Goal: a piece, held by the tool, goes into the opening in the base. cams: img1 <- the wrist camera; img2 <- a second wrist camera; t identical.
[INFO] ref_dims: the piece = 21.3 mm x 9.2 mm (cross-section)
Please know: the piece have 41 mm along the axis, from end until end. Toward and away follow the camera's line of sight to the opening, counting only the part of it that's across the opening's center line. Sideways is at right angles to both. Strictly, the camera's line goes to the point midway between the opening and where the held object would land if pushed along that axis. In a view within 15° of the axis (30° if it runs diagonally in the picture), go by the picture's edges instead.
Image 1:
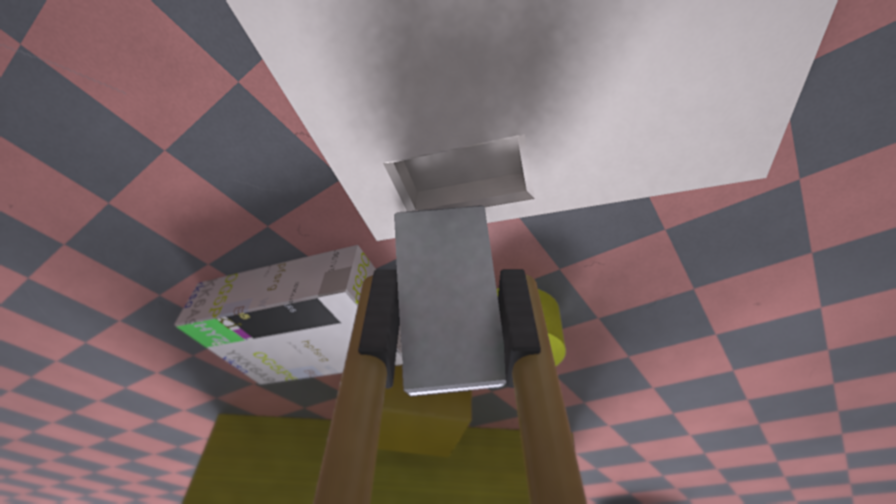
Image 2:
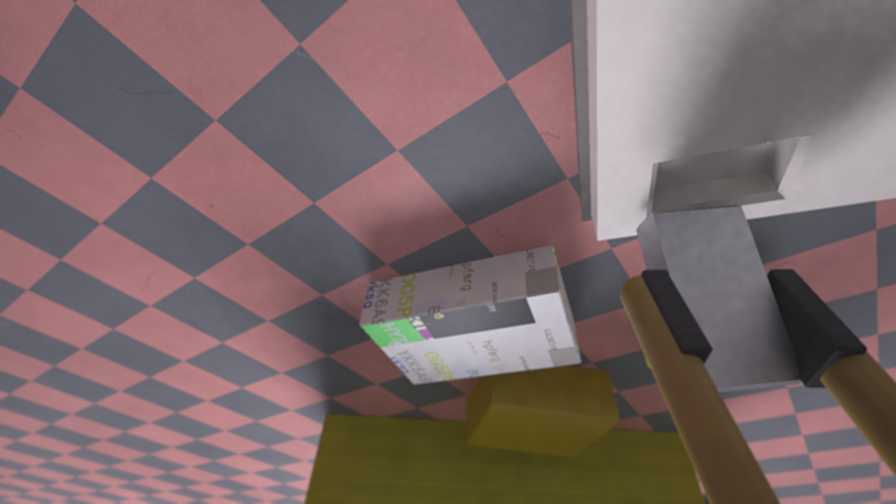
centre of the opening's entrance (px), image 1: (461, 181)
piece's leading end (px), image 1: (439, 215)
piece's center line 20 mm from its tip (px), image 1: (447, 294)
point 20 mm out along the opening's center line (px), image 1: (461, 249)
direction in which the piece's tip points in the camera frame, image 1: [-0.09, -0.94, 0.34]
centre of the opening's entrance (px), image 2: (722, 181)
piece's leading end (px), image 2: (685, 215)
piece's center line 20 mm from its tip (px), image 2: (710, 294)
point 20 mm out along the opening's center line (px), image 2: (758, 249)
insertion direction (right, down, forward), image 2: [0.03, -0.79, 0.61]
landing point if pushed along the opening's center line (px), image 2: (682, 208)
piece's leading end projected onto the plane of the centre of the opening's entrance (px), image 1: (439, 208)
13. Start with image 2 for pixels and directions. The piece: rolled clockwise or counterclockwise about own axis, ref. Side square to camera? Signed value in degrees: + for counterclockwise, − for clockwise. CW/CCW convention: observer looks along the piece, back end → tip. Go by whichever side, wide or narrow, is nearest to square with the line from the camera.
-33
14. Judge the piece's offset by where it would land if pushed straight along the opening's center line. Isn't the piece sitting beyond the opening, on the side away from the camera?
Yes
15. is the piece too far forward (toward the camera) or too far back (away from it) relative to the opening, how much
too far back, 3.6 mm
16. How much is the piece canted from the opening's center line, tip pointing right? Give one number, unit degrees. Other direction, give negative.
+6
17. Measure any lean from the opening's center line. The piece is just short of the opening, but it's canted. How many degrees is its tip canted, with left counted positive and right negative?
-6°
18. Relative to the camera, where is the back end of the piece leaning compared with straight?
Away from the camera
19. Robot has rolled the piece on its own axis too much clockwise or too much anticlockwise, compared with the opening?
clockwise
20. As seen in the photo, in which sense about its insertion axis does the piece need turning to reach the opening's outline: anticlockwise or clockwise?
anticlockwise
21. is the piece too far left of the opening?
yes
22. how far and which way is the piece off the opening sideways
9.6 mm left
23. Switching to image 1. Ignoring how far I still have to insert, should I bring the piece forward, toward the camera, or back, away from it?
I should bring it forward.
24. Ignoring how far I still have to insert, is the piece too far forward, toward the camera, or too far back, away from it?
It's too far back.
